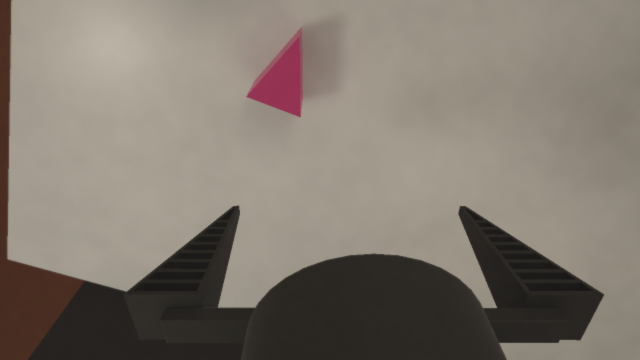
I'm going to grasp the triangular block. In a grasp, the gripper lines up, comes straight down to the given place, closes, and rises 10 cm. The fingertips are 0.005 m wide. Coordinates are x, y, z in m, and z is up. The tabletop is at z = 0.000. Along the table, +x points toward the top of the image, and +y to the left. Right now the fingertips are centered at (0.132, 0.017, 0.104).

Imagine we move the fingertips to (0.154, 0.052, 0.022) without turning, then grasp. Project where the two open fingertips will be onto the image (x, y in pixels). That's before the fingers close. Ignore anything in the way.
(205, 109) and (371, 110)

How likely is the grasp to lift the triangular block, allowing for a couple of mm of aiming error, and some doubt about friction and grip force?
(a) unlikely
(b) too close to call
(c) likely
b

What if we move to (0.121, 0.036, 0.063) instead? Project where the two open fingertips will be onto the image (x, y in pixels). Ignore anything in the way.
(223, 185) and (402, 185)

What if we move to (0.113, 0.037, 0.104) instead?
(205, 240) and (414, 241)
